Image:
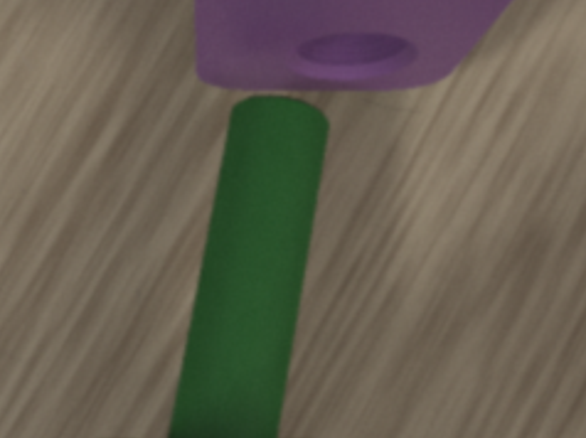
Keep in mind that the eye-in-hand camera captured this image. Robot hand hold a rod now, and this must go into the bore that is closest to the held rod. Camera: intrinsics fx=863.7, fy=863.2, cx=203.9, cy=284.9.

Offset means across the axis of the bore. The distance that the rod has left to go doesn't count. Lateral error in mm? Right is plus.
-11.3 mm
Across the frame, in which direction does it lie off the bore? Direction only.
left
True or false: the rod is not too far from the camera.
False
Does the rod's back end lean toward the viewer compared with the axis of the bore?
yes
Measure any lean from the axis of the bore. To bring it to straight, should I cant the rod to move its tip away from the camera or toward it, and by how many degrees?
Tip toward the camera, 8°
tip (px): (281, 114)
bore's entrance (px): (350, 57)
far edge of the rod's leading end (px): (281, 132)
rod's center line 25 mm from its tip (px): (255, 258)
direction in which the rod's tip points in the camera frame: [0.18, -0.96, 0.21]
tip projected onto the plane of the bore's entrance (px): (280, 76)
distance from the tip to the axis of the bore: 0.0134 m
